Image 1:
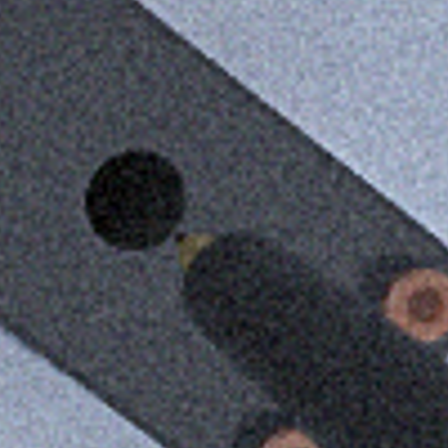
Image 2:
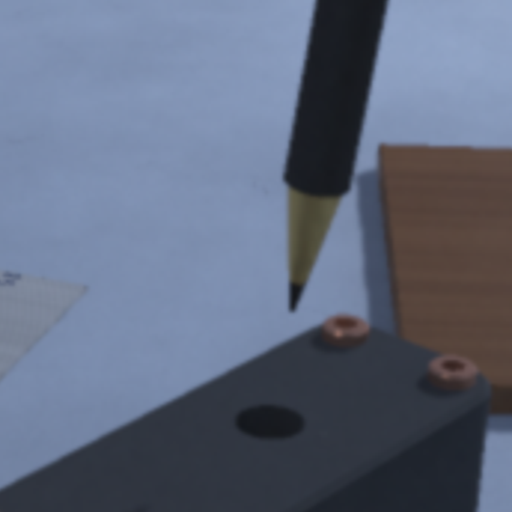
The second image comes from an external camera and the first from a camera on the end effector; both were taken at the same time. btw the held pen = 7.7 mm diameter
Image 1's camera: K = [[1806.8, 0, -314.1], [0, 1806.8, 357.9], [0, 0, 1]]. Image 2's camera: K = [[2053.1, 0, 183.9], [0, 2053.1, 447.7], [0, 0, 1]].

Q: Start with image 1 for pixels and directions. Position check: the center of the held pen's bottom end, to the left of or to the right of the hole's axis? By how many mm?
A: left, 0.3 mm
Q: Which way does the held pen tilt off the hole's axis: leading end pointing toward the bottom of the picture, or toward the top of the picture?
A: up
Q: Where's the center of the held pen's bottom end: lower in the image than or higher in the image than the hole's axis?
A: lower
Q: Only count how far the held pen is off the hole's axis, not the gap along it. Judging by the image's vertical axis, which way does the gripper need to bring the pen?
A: Up
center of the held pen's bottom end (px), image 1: (179, 238)
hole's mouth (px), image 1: (135, 200)
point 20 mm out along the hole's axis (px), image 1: (203, 217)
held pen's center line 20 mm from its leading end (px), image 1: (255, 301)
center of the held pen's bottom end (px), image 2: (292, 310)
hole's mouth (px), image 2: (269, 422)
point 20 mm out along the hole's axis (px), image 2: (277, 270)
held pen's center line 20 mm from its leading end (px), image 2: (322, 151)
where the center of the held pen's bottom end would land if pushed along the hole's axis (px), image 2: (285, 424)
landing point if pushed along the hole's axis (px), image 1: (130, 224)
